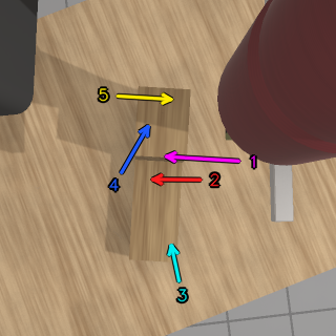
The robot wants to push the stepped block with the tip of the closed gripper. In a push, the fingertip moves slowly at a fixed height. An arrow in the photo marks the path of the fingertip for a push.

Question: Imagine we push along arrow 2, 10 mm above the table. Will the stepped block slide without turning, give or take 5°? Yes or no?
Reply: No
